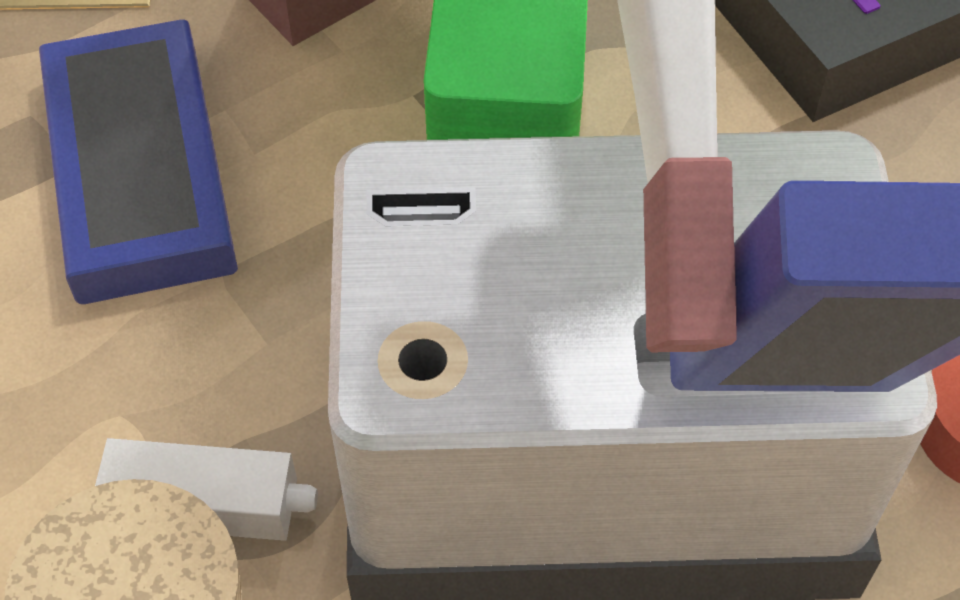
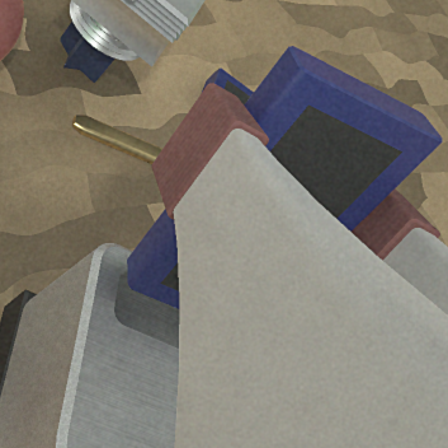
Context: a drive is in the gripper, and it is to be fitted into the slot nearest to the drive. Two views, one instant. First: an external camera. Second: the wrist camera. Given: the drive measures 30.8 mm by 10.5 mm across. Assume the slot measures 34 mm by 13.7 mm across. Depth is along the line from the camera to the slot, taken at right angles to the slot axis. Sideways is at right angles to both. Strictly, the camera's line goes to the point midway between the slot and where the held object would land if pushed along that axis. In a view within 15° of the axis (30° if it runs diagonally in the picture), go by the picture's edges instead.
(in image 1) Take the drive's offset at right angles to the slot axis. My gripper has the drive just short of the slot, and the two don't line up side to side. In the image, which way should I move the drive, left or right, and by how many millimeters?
Left, 3 mm
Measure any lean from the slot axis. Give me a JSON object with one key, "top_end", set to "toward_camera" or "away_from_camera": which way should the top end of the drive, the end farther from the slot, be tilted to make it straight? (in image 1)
{"top_end": "away_from_camera"}
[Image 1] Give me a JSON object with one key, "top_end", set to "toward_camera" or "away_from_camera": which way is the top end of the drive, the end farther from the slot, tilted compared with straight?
{"top_end": "toward_camera"}
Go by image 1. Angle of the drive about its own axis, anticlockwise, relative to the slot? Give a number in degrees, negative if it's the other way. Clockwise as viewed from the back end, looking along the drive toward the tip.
-1
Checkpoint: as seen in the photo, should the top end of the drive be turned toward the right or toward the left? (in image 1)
left
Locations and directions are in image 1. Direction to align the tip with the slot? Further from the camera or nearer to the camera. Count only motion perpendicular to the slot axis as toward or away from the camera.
further
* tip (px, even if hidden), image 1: (782, 353)
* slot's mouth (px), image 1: (758, 350)
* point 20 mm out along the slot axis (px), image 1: (782, 269)
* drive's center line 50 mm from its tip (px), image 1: (908, 256)
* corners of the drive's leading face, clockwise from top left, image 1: (671, 317), (889, 319), (894, 389), (673, 387)
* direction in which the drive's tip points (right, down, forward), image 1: [-0.06, 0.23, 0.97]
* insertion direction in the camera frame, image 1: [0.00, 0.54, 0.84]
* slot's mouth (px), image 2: (179, 320)
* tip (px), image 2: (185, 297)
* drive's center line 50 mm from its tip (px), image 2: (334, 128)
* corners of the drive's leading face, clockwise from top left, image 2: (127, 258), (238, 304), (244, 336), (128, 288)
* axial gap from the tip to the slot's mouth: 5 mm
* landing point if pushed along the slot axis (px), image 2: (173, 303)
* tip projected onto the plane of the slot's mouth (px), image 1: (776, 371)
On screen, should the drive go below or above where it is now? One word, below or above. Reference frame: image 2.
below
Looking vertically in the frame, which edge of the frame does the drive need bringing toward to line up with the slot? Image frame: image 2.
The bottom edge
